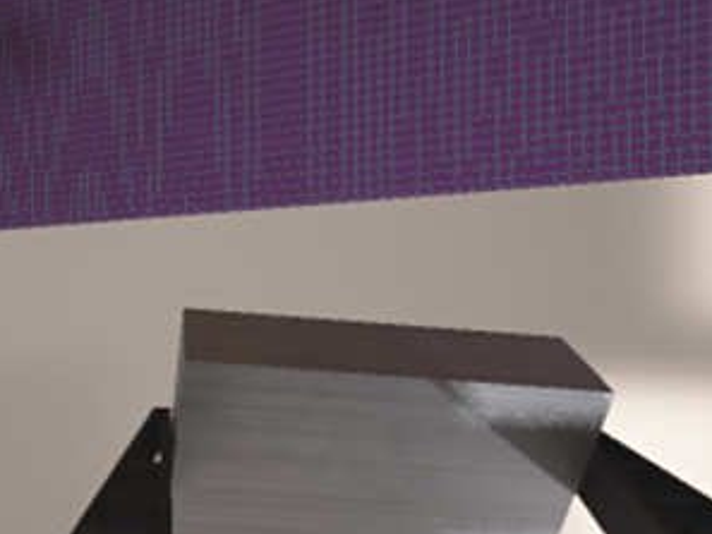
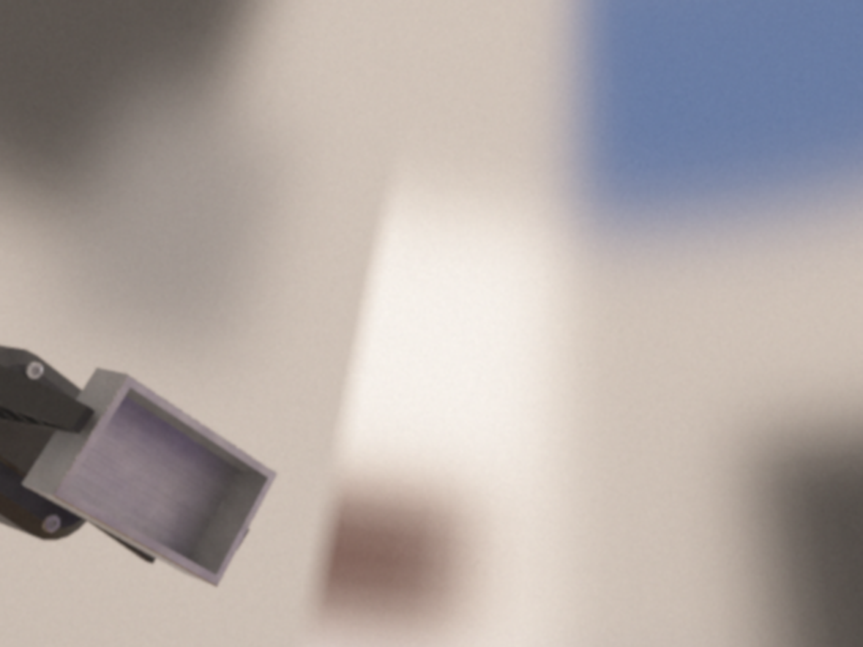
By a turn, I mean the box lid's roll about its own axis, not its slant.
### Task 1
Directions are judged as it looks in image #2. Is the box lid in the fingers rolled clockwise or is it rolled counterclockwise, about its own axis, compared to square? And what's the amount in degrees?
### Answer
4.6° counterclockwise
